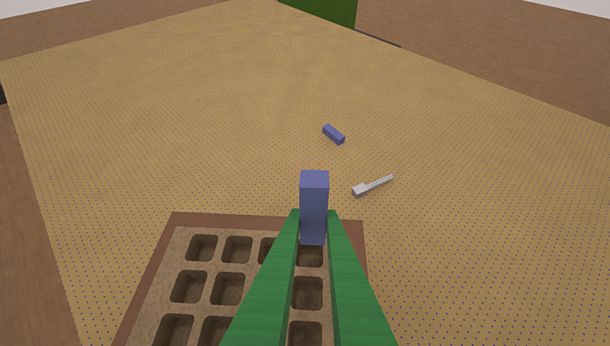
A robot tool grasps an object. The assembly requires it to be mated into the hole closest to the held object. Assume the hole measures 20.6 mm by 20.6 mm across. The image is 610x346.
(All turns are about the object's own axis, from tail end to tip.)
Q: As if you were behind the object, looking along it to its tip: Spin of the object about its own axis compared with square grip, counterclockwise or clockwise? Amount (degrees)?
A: 0 degrees

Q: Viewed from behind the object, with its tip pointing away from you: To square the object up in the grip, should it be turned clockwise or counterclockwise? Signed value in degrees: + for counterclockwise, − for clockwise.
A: 0
